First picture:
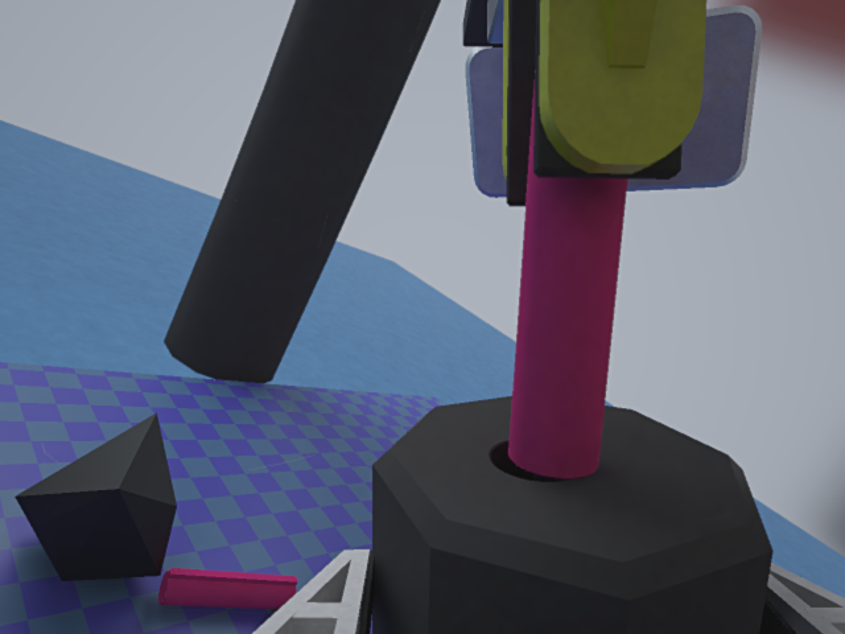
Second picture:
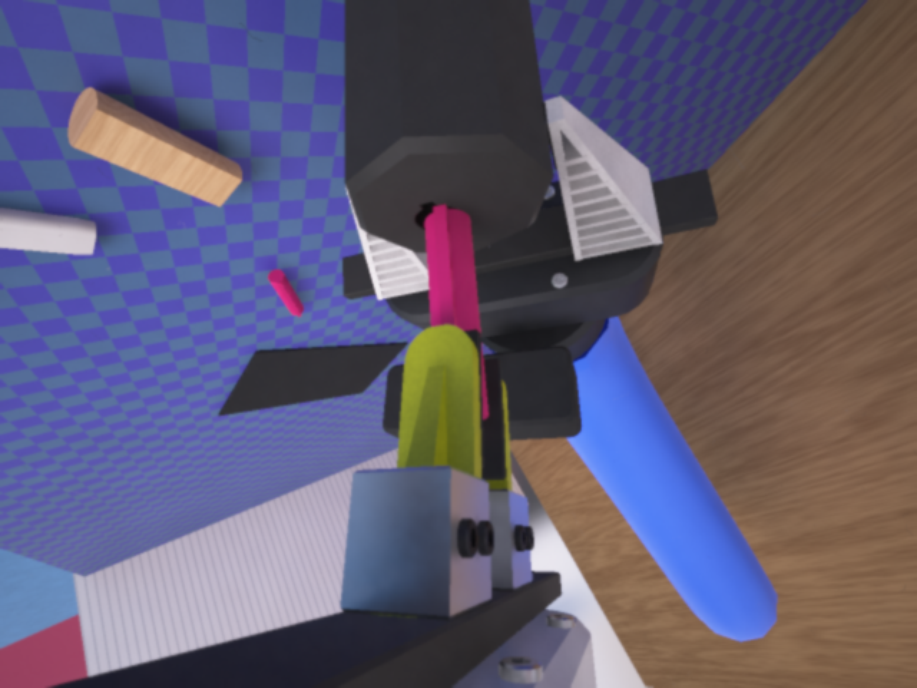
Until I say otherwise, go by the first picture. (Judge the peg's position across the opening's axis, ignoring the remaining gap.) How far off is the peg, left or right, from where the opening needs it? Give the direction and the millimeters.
1.9 mm right

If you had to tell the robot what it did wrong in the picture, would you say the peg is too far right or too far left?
I'd say it's too far right.

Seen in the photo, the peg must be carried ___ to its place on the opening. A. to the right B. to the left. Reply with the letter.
B

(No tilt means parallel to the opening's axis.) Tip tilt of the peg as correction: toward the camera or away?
As correction, the tip should be tilted 2° away from the camera.

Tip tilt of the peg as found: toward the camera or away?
As found, the tip is tilted 2° toward the camera.

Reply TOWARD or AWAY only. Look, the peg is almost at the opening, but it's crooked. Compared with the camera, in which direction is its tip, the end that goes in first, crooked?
TOWARD

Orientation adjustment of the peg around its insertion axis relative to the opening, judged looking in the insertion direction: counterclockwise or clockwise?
counterclockwise
